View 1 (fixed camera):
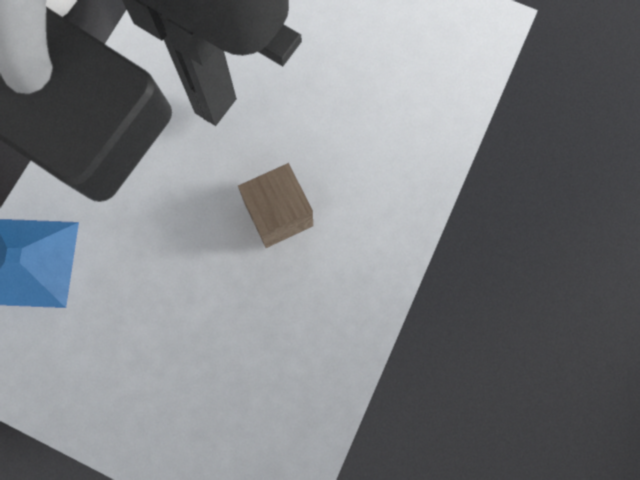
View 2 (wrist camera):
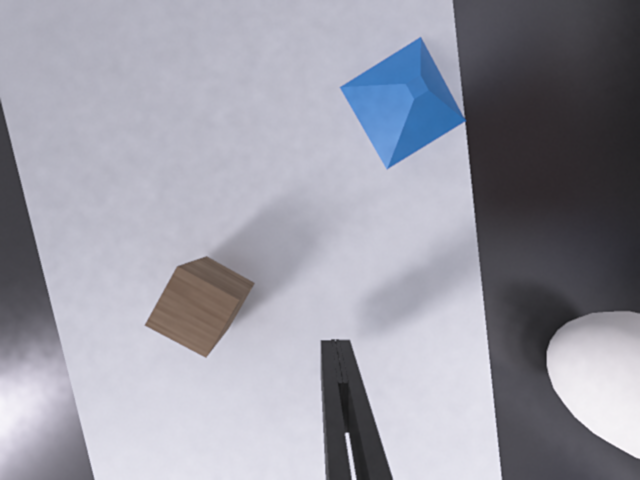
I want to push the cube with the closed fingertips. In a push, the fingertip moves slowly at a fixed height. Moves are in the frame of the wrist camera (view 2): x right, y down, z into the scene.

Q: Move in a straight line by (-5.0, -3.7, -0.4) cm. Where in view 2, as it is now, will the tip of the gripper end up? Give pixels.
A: (229, 283)

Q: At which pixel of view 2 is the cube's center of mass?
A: (206, 301)

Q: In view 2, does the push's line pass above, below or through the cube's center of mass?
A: Above it

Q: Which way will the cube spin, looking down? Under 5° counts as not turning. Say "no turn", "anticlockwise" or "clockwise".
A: anticlockwise

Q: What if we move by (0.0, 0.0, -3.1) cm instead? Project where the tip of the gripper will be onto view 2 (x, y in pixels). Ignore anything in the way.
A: (340, 399)

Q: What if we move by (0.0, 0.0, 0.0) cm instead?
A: (335, 358)

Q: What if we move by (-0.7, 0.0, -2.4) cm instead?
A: (321, 387)
